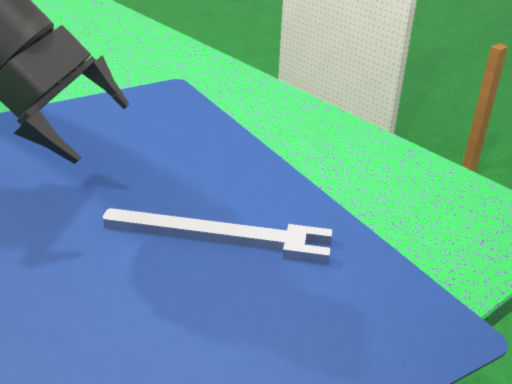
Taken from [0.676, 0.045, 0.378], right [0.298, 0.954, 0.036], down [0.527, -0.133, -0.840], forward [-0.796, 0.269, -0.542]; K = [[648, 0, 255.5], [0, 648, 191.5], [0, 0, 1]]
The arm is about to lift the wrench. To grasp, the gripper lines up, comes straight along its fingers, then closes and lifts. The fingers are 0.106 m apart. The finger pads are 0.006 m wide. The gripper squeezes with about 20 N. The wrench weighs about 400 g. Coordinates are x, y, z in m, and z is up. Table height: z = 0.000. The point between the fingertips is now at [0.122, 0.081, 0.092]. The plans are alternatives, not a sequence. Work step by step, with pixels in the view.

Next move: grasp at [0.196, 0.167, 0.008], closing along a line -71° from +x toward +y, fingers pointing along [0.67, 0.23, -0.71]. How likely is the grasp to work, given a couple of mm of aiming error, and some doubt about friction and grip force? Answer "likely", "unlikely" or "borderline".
Open fingertips: [164, 254] and [258, 217]
Their height above the table: 0.008 m
Way in: clear.
The fingers overlap it by 0.007 m from their tips.
They meet a corner or a slope.
That's too steep for friction to hold.
Answer: unlikely

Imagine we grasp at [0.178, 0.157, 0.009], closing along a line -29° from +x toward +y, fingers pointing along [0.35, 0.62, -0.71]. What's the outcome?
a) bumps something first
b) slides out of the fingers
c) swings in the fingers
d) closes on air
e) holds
Open fingertips: [181, 258] and [213, 196]
Their height above the table: 0.009 m
Way in: clear.
The fingers overlap it by 0.005 m from their tips.
Width at the pads: 0.018 m
Once gripped, the pads press on it head-on.
Weight: about 400 g
Center of mass: [225, 233]
The pads can hold that.
Answer: e
